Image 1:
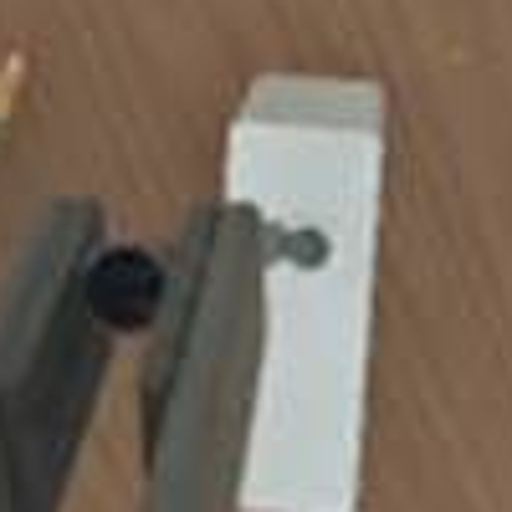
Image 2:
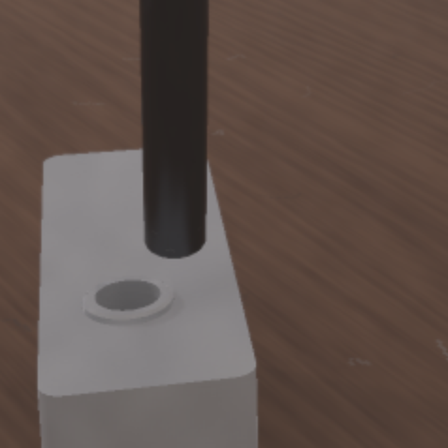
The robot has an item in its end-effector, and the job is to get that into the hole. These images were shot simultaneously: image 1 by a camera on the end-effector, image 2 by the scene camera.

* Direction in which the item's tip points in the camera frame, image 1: [-0.04, 0.17, 0.99]
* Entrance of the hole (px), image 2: (127, 295)
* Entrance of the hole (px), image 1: (307, 248)
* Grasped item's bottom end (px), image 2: (175, 237)
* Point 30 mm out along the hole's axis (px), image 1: (294, 311)
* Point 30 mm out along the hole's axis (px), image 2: (116, 78)
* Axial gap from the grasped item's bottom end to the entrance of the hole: 9.4 mm
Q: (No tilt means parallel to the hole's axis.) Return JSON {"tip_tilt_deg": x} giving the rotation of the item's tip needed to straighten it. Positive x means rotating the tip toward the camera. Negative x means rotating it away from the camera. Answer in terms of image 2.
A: {"tip_tilt_deg": 17}
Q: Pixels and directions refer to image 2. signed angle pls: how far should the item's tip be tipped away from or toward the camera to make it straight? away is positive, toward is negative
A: -17°
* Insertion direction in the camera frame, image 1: [-0.03, -0.13, 0.99]
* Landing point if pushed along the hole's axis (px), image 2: (177, 303)
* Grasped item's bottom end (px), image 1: (267, 242)
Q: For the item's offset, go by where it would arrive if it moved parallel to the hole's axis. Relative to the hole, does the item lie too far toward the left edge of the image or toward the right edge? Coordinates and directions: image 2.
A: It lies too far toward the right edge.
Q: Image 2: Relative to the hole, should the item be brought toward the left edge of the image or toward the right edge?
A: It should be brought toward the left edge.
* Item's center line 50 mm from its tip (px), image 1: (235, 252)
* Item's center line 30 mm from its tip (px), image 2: (174, 44)
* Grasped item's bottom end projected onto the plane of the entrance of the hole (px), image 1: (272, 225)
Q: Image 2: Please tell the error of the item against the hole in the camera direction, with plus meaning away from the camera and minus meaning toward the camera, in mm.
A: -3.5 mm
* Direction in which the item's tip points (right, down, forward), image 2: [-0.08, 0.83, 0.54]
